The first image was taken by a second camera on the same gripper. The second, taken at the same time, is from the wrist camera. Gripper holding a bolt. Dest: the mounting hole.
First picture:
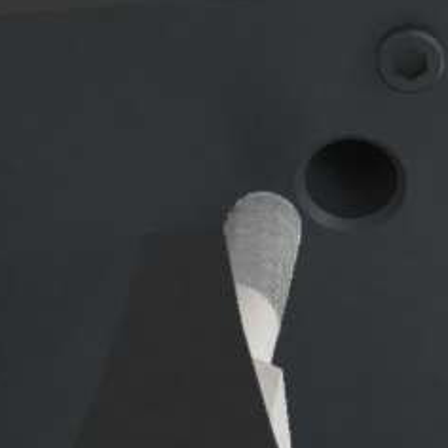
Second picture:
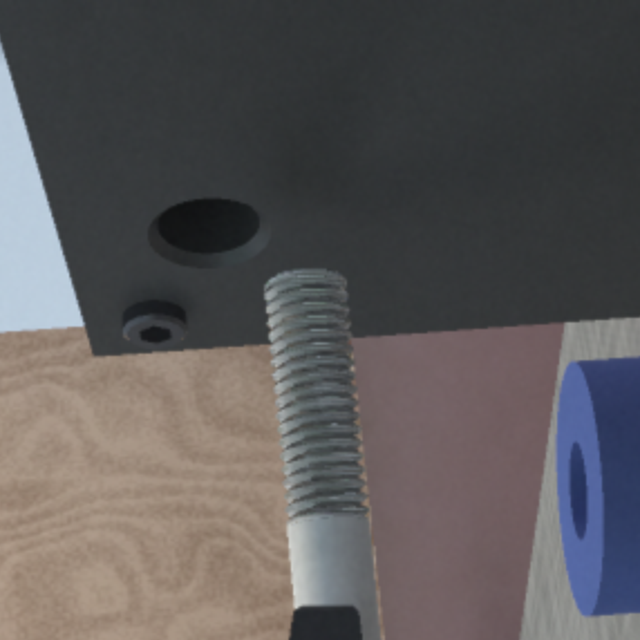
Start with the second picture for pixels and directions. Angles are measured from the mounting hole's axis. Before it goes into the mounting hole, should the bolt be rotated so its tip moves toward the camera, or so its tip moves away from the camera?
It should be rotated so its tip moves away from the camera.
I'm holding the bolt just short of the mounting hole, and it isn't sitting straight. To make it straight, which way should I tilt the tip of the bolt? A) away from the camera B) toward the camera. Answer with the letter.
A
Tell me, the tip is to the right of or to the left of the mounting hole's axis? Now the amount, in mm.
right, 6.5 mm
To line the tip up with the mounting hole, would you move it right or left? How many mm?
left, 6.5 mm
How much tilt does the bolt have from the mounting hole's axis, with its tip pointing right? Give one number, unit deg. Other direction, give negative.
0
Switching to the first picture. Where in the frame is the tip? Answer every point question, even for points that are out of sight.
[264, 226]
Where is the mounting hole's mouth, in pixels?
[350, 184]
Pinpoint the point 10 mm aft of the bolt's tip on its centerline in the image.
[248, 279]
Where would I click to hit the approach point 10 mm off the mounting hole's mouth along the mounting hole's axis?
[344, 256]
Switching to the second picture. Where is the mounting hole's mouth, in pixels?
[209, 234]
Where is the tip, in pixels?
[305, 282]
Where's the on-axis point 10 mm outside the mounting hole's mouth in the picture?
[219, 361]
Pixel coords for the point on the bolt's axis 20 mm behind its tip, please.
[332, 562]
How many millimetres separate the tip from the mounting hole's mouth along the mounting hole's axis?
4.6 mm
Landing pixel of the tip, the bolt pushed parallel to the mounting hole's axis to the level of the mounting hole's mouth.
[299, 224]
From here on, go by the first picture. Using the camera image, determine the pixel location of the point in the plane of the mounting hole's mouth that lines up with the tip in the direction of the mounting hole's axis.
[269, 194]
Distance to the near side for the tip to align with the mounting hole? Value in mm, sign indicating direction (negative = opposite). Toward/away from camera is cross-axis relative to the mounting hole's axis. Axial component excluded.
1.7
